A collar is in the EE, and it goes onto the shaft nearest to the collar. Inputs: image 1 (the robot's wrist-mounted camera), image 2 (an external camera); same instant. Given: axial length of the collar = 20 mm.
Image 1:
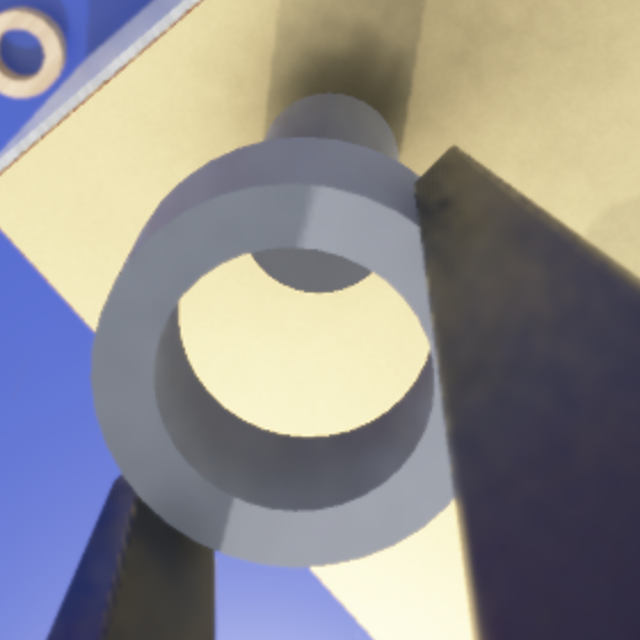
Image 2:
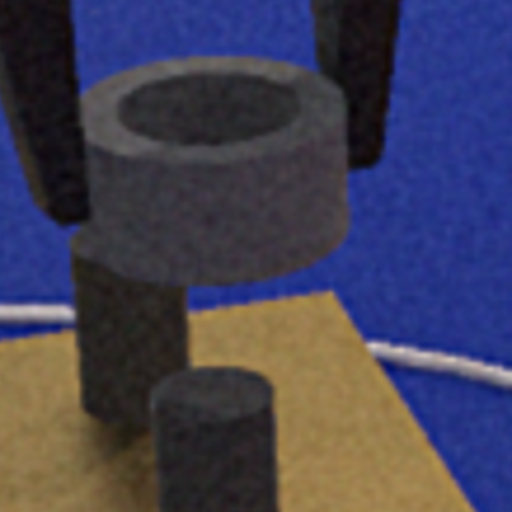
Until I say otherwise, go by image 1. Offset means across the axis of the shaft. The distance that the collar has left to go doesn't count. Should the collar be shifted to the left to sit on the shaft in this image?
Yes

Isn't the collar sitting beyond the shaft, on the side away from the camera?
Yes

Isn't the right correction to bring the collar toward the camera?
Yes
